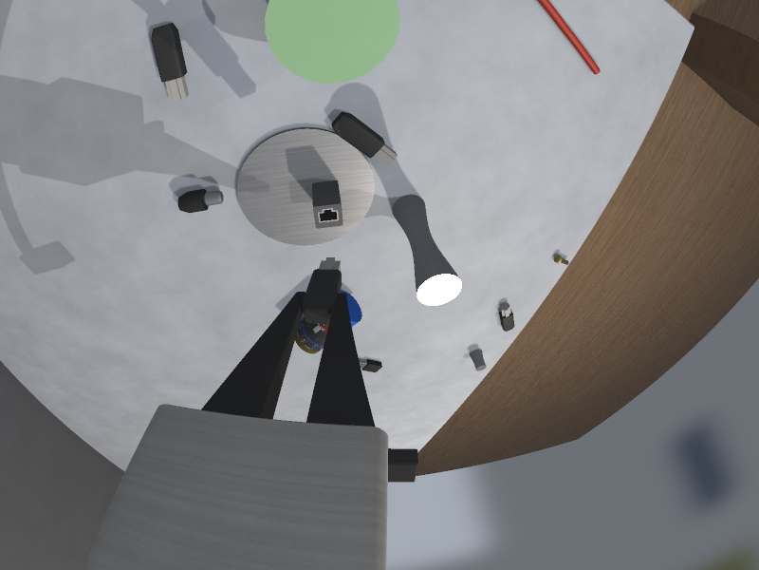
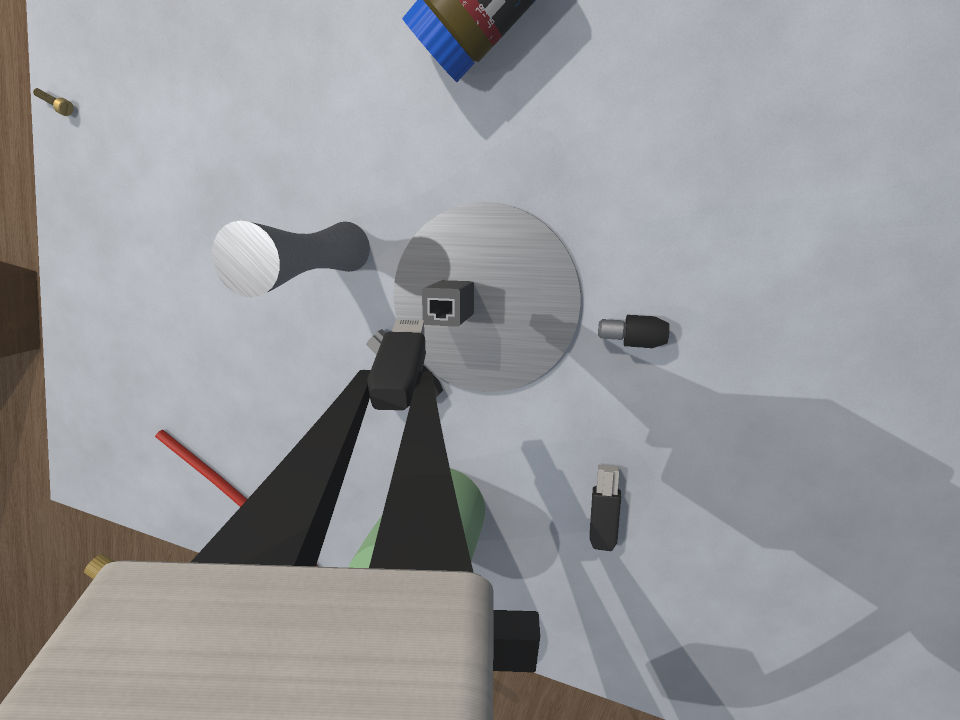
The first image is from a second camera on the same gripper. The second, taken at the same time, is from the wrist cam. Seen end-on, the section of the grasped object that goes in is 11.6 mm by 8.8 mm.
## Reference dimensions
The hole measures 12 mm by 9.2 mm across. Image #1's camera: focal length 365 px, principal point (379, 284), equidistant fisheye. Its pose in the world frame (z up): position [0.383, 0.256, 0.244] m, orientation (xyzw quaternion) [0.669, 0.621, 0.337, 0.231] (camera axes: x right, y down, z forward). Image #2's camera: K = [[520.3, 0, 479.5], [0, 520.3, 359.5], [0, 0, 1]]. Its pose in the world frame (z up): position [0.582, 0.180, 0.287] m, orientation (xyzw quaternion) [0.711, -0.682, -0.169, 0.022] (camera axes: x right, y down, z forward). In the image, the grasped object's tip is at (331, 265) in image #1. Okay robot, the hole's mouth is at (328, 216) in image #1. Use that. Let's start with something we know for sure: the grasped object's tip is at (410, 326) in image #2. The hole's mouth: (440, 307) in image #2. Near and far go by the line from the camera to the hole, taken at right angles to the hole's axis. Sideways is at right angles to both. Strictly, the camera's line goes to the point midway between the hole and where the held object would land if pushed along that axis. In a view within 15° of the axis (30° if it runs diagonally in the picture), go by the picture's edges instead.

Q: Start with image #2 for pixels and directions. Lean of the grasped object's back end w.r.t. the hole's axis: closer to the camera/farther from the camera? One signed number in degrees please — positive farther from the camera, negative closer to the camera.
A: 0
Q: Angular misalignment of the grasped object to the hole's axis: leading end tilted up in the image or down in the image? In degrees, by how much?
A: up, 19°
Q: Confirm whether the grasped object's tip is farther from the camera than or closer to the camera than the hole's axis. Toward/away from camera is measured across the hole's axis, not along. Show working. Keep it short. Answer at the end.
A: Image #2: leading end at (410, 326), hole at (440, 307)
Image #1: leading end at (331, 265), hole at (328, 216)
Let g be the gap along the axis, d the offset away from image #2's camera, and s the offset downward in image #2
s ≈ 0.6 mm
In image #2 it looks 15.1 mm out along the axis: 0.33 g + 0.95 d = 15.1
In image #1 it looks 29.4 mm out along the axis: 0.59 g - 0.44 d - 0.68 s = 29.4
Solving: g = 49.5 mm, d = -1.3 mm
Answer: closer
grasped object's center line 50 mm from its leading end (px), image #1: (317, 314)
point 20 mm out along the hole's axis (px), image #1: (330, 234)
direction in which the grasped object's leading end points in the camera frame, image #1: [0.03, -0.52, 0.85]
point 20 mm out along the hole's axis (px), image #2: (429, 314)
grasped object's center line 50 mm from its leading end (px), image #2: (389, 396)
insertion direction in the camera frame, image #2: [0.21, -0.26, 0.94]
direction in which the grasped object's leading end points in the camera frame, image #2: [0.03, -0.52, 0.85]
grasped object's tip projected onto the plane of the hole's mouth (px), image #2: (443, 307)
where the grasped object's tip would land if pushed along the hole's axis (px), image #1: (326, 216)
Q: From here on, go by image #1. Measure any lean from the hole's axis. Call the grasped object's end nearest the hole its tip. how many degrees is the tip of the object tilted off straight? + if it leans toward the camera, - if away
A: -16°
